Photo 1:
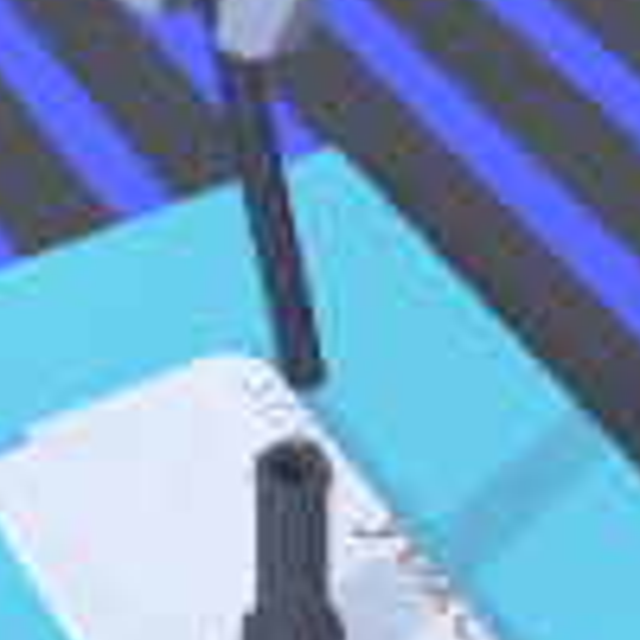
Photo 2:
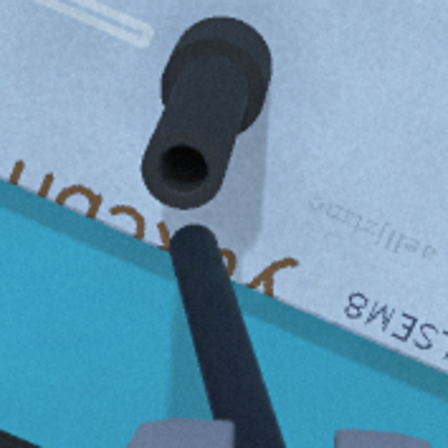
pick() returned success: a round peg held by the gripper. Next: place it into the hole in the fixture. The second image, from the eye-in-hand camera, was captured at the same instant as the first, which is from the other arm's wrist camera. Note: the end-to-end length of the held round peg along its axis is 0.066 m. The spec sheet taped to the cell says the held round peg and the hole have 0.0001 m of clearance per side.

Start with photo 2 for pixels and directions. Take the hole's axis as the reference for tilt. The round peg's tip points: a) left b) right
a

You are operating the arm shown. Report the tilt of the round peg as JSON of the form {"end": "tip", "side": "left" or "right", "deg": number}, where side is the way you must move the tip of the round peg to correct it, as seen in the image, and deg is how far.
{"end": "tip", "side": "right", "deg": 13}

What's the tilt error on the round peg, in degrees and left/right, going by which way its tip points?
13° left

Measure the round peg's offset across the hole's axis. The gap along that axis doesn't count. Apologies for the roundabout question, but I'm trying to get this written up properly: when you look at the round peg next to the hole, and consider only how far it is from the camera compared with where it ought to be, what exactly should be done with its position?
Move it closer to the camera

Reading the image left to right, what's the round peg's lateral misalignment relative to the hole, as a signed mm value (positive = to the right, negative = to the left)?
+3.7 mm

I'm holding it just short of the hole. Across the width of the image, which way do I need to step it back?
To the left.

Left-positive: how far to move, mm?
3.7 mm
